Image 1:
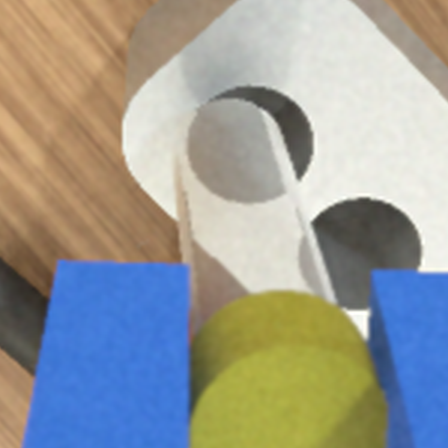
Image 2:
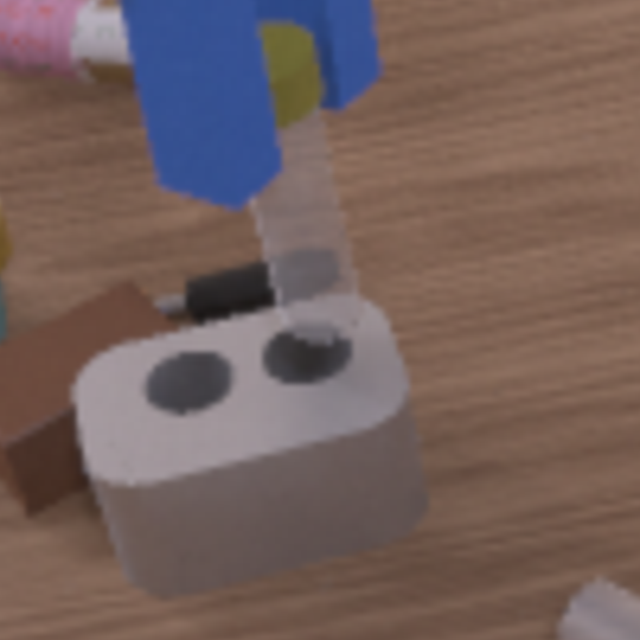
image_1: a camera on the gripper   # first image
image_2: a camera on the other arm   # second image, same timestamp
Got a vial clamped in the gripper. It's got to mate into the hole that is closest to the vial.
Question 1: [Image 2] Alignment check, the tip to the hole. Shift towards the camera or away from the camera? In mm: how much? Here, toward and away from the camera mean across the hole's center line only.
1.1 mm towards

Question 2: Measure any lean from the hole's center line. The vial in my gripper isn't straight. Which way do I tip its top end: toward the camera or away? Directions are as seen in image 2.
Away from the camera.

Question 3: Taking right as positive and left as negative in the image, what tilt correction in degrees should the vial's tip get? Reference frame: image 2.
-2°

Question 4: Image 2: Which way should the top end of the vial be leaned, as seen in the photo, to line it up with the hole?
Right

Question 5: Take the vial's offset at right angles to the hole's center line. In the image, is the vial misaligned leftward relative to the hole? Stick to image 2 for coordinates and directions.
No

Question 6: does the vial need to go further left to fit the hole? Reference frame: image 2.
yes
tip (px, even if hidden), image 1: (226, 149)
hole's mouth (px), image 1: (250, 145)
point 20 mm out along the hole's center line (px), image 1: (260, 216)
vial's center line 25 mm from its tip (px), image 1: (247, 244)
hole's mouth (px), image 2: (306, 353)
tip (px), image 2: (322, 317)
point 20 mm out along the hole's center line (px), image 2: (289, 268)
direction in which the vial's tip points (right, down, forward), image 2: [0.09, 0.78, 0.62]
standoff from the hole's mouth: 6.6 mm
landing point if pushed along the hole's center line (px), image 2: (328, 344)
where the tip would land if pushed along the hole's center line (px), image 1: (224, 128)
